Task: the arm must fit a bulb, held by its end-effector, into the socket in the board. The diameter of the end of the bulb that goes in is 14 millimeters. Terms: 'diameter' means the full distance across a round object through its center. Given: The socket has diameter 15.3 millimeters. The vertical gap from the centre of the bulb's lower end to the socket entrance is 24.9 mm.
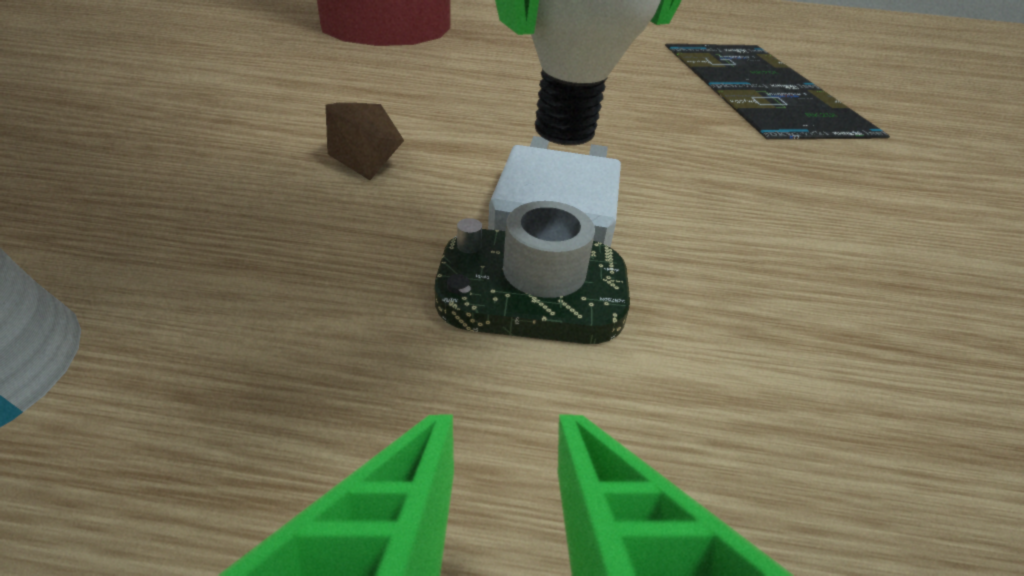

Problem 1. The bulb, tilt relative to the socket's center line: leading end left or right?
left

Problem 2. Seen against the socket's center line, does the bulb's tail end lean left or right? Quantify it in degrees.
2 deg right

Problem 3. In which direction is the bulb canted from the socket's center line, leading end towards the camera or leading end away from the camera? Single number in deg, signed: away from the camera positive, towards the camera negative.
3

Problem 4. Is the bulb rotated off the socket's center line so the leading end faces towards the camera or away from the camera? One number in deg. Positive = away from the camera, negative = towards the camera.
3

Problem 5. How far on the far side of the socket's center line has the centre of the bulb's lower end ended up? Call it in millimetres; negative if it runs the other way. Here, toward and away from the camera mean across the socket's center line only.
-0.1
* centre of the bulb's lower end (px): (564, 131)
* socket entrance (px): (550, 223)
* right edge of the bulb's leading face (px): (594, 135)
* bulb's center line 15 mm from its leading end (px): (575, 63)
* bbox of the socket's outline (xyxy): [520, 207, 580, 241]
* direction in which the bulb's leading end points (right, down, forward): [-0.08, 0.72, 0.69]
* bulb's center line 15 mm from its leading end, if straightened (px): (574, 62)
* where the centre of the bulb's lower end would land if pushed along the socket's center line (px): (551, 224)
